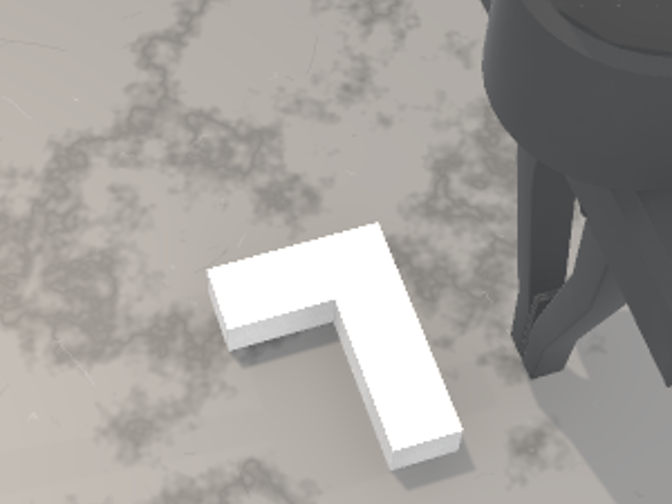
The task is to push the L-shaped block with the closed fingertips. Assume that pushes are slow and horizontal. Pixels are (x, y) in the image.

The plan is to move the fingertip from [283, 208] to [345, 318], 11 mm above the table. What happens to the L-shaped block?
It slides along with almost no turn.
